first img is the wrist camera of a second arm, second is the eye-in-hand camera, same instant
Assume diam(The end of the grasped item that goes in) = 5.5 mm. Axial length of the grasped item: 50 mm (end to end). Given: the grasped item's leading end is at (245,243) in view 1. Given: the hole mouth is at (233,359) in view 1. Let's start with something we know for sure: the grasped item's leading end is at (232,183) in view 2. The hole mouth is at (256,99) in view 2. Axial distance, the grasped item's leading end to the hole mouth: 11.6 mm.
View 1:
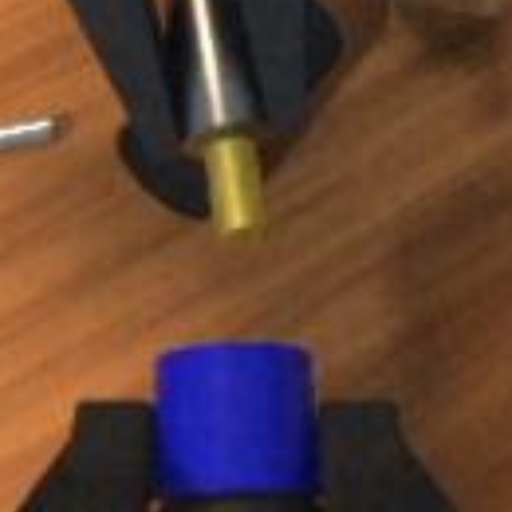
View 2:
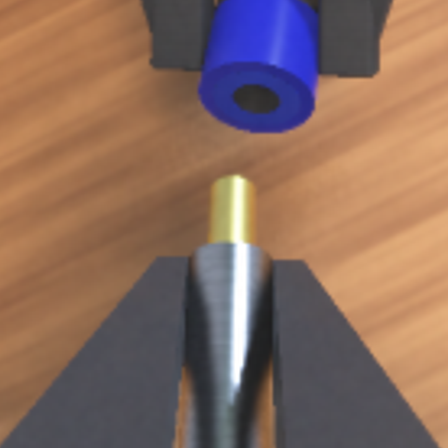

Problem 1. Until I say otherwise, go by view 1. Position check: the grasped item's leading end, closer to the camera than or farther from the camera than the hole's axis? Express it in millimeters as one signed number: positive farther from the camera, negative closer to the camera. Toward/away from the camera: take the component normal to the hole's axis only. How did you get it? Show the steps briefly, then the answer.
View 1: tip at (245,243), hole at (233,359)
View 2: tip at (232,183), hole at (256,99)
Let g be the gap along the axis, d the offset away from view 1's camera, and s the offset to the right in view 1
s ≈ 1.6 mm
In view 1 it looks 11.0 mm out along the axis: 0.98 g - 0.19 d = 11.0
In view 2 it looks 10.8 mm out along the axis: 0.8 g + 0.58 d + 0.15 s = 10.8
Solving: g = 11.6 mm, d = 2.1 mm
So: 2.1
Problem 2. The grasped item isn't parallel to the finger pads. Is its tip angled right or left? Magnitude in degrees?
0 degrees
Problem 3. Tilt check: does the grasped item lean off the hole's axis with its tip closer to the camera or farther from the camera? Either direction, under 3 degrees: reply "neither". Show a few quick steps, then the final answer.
Tip at (245,243)
20 mm back along its center line: (214,65)
If it were straight, that would be at (238,61)
The difference has a component of 1.6 px farther from the camera
At about 3.71 px/mm, that's 1.6 / 3.71 = 0.4 mm
Its tail end leans asin(0.4 / 20) = 1° that way, so its tip points closer to the camera
So: neither
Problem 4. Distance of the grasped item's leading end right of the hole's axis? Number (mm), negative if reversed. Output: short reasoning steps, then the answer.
Tip at (245,243), hole at (233,359)
Gap along the axis ≈ 11.6 mm
Pushed straight in, it lands at (250,363)
Its miss has a component of 16.6 px right
Scale that way ≈ 10.43 px/mm
Offset = 16.6 / 10.43 = 1.6 mm
So: 1.6
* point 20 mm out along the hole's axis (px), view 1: (226,157)
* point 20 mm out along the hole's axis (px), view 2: (232,233)
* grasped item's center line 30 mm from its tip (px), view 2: (225,414)
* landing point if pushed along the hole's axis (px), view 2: (246,108)
